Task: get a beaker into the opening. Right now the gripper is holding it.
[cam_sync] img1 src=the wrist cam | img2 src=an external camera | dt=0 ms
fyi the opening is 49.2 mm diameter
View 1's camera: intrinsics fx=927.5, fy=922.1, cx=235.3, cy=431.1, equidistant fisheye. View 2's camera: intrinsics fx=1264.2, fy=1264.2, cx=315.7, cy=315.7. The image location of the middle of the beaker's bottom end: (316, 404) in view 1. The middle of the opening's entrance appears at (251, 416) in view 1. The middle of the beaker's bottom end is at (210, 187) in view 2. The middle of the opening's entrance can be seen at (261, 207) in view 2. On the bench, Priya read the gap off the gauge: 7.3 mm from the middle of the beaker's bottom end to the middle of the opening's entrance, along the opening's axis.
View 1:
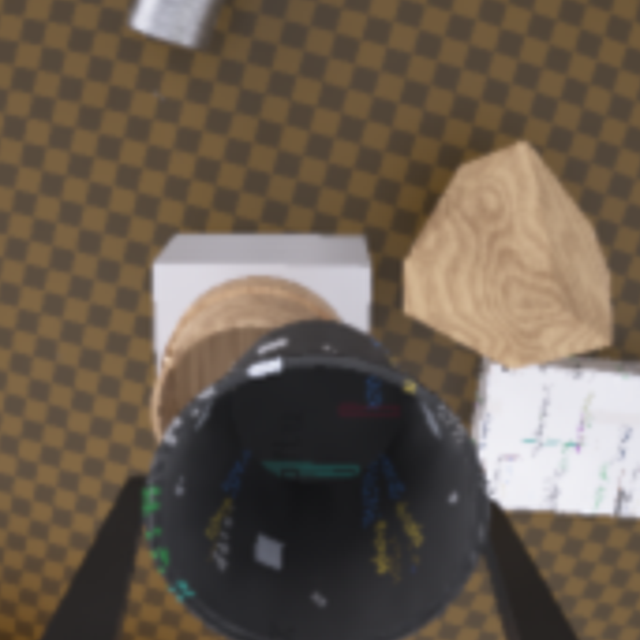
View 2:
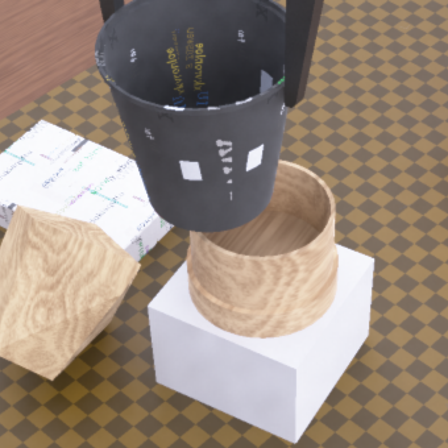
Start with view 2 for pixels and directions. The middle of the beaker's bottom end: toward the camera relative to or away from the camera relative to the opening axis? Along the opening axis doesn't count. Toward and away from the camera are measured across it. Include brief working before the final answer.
View 2: leading end at (210, 187), opening at (261, 207)
View 1: leading end at (316, 404), opening at (251, 416)
Let g be the gap along the axis, d the offset away from view 2's camera, and s the offset to the right in view 2
s ≈ -17.9 mm
In view 2 it looks 7.0 mm out along the axis: 0.73 g + 0.69 d + 0.02 s = 7.0
In view 1 it looks 15.3 mm across the axis (right is positive): 0.67 d - 0.75 s = 15.3
Solving: g = 7.4 mm, d = 2.8 mm
Answer: Away
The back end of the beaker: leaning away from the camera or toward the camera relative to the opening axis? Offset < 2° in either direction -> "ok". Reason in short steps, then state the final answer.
If it were straight, the beaker would be seen about 48° from end-on
It's seen about 47° from end-on
Its back end leans 48 - 47 = 1° toward the camera, so its leading end points away from the camera
Answer: ok
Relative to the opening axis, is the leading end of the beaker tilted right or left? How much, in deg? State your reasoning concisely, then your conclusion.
Leading end at (210, 187)
50 mm back along its center line: (201, 74)
If it were straight, that would be at (204, 73)
The difference has a component of 2.6 px left
At about 3.11 px/mm, that's 2.6 / 3.11 = 0.8 mm
Its back end leans asin(0.8 / 50) = 1° that way, so its leading end points right
Answer: Right, 1°
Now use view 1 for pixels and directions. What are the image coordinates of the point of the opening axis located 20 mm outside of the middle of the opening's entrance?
(245, 448)
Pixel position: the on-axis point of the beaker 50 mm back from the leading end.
(316, 493)
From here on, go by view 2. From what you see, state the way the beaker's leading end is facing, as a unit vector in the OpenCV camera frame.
[0.00, 0.66, 0.75]
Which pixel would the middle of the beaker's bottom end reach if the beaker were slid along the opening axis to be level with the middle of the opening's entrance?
(211, 203)
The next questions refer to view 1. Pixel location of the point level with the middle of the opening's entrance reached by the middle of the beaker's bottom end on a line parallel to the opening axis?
(317, 393)
